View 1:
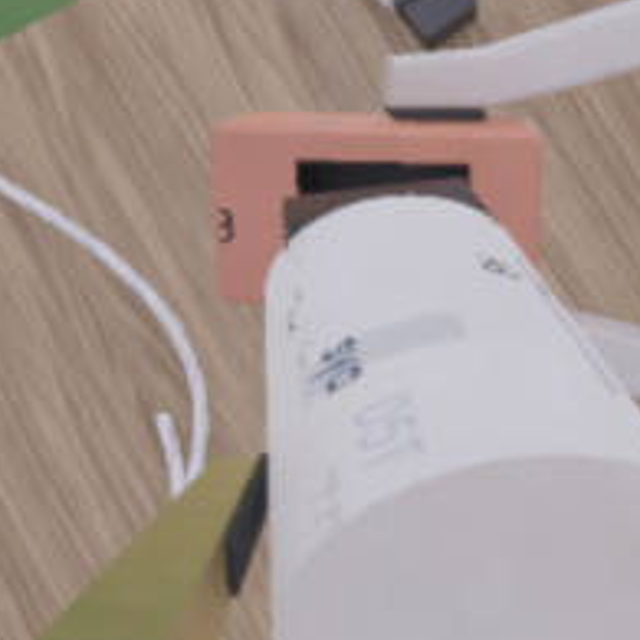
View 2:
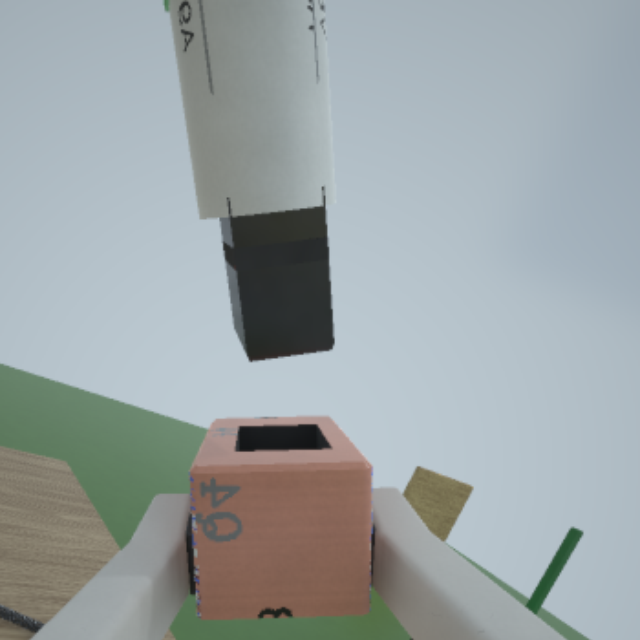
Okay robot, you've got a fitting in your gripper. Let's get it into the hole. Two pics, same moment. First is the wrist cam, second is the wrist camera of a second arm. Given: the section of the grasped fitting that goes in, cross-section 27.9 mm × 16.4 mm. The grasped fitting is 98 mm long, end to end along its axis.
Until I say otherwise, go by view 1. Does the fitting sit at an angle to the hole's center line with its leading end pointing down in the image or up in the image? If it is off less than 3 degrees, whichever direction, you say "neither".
Up

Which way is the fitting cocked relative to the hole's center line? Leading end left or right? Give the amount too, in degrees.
Left, 11 degrees

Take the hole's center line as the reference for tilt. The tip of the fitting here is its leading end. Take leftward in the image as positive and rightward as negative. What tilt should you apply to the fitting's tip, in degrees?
-11°

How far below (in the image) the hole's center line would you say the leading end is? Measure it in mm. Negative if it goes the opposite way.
-0.2

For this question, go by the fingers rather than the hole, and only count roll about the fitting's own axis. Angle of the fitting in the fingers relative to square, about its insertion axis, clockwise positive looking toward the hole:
-5°

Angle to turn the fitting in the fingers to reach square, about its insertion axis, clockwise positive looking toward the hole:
+5°

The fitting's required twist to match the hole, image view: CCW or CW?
CW

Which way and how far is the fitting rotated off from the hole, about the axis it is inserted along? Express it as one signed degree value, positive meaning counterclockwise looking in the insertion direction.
+6°

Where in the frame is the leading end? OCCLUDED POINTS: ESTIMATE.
(378, 236)

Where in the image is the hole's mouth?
(383, 215)

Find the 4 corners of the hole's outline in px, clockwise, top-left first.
(295, 159), (471, 163), (469, 269), (298, 265)

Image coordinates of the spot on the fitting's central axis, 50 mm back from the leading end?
(422, 359)

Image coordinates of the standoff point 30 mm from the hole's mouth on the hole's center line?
(365, 250)

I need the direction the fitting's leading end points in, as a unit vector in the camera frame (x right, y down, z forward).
[-0.20, -0.36, 0.91]

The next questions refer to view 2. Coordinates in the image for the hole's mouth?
(280, 436)

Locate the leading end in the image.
(280, 341)

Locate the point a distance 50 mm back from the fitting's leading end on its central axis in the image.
(250, 53)

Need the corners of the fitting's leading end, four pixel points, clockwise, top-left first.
(236, 334), (304, 325), (332, 350), (249, 361)

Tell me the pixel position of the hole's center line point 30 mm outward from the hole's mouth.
(277, 291)

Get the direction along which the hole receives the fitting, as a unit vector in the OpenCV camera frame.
[0.02, 0.98, 0.22]

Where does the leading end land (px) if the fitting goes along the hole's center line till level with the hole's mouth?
(281, 437)

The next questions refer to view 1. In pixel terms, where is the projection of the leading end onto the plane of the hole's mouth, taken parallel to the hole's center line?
(389, 213)
